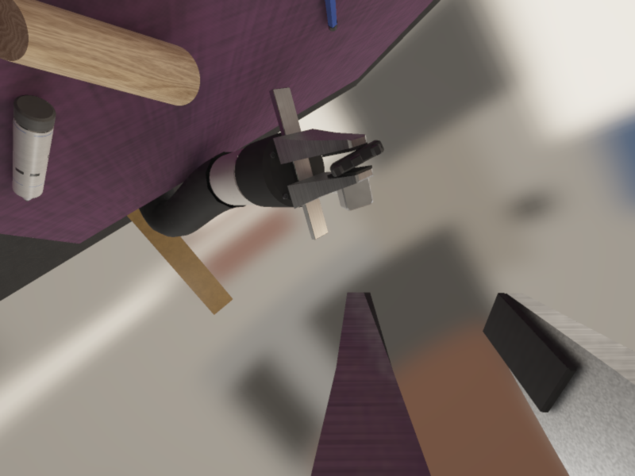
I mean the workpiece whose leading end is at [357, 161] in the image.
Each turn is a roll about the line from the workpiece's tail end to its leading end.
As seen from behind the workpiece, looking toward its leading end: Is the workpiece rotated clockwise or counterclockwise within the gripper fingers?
clockwise
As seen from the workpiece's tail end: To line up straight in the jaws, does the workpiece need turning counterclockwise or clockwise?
counterclockwise
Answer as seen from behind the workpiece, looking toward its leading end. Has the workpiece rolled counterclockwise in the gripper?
no
